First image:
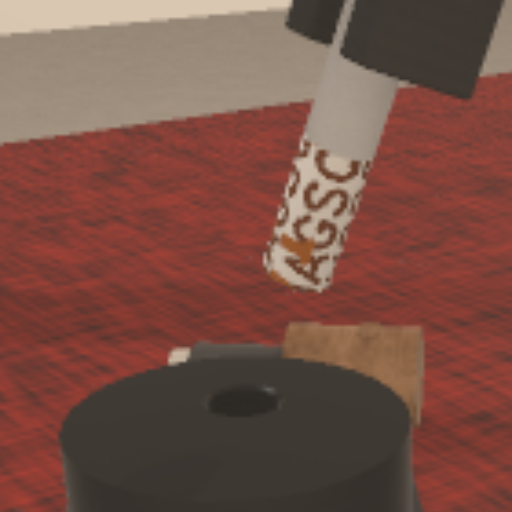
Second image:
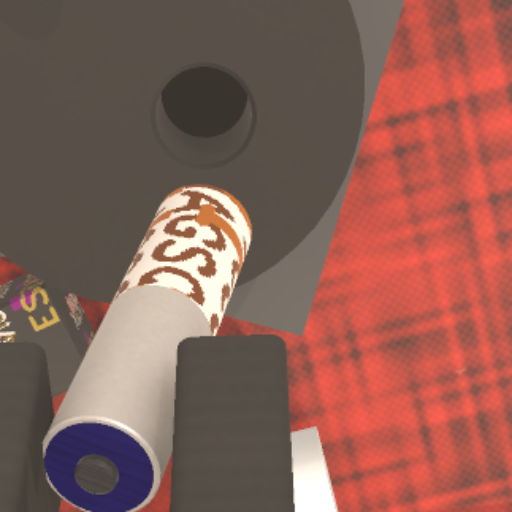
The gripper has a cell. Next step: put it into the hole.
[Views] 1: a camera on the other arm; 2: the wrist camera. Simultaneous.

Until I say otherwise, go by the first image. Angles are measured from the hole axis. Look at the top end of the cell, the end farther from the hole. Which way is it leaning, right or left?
Right
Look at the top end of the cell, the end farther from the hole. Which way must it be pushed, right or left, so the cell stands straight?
Left
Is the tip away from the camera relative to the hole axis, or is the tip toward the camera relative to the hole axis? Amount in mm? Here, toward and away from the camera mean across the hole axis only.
Away, 3 mm
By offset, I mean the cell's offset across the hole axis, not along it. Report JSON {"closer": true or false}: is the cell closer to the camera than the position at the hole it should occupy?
{"closer": false}
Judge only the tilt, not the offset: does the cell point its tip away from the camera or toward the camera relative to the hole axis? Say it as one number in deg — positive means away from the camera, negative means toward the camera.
7
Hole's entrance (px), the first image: (243, 400)
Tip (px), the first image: (295, 277)
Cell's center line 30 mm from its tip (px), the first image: (356, 90)
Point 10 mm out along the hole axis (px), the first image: (239, 339)
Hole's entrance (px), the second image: (203, 116)
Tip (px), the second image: (204, 226)
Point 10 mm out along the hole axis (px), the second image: (203, 128)
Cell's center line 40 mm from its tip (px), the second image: (110, 442)
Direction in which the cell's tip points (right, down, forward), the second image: [0.18, -0.56, 0.81]
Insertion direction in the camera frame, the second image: [-0.02, -0.32, 0.95]
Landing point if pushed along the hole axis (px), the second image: (205, 194)
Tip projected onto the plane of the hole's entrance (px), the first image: (299, 391)
